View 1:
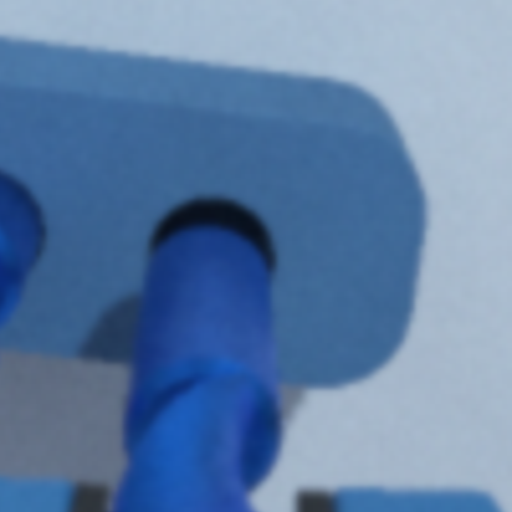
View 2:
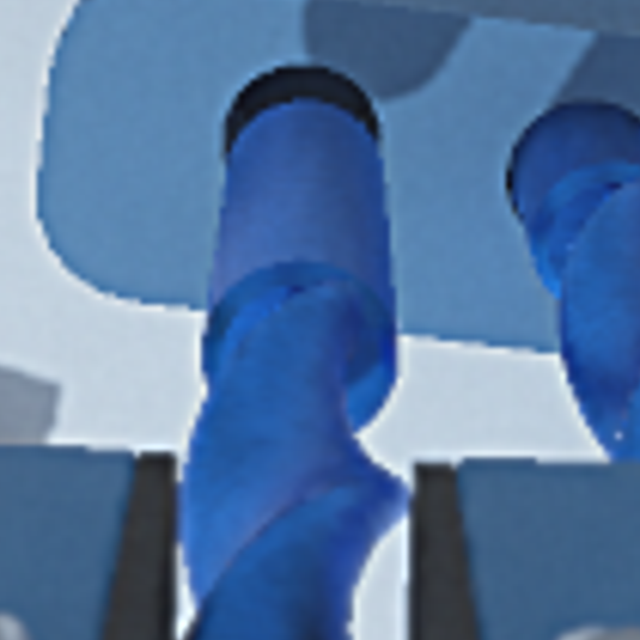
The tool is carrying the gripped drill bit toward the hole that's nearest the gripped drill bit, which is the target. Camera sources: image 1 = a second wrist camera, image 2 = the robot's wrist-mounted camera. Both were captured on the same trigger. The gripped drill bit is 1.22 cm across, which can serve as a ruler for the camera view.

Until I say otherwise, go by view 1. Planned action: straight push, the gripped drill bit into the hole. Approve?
Yes. It's lined up and straight, so push it straight in.

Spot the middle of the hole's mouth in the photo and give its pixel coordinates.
(210, 259)

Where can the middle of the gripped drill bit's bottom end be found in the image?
(206, 285)

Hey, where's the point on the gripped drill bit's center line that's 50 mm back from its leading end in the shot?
(201, 479)

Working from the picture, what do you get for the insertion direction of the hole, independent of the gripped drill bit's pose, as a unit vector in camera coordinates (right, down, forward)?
[0.01, -0.19, 0.98]

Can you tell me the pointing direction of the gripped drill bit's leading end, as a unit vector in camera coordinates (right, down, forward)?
[0.01, -0.18, 0.98]

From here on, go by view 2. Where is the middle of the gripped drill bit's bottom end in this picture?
(305, 173)

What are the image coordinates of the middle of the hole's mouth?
(301, 142)

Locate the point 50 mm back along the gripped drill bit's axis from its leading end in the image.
(298, 413)

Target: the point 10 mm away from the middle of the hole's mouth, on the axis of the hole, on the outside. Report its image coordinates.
(300, 175)

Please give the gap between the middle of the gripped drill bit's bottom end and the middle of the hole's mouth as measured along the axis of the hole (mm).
9 mm

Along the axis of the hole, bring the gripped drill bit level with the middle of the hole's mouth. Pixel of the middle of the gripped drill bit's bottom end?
(306, 142)

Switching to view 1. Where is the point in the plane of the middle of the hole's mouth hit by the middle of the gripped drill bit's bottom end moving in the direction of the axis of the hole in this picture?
(207, 259)
